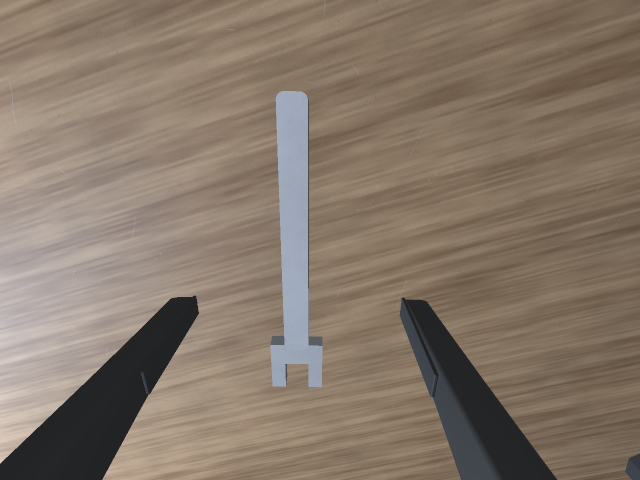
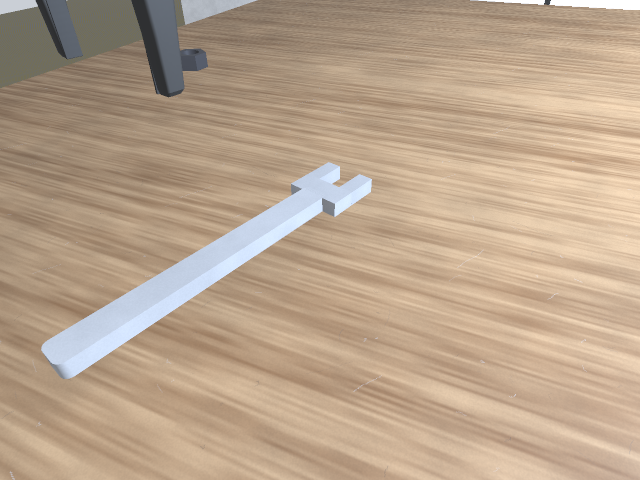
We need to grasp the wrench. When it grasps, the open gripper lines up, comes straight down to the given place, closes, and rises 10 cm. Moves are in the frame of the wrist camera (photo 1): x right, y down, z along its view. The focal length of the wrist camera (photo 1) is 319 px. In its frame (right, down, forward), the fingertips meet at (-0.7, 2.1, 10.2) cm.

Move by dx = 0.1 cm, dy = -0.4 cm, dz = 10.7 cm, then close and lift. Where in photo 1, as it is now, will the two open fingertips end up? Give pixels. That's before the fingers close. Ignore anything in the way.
(261, 266) and (360, 267)

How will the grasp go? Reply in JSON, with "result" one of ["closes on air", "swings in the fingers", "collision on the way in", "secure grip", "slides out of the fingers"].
{"result": "secure grip"}
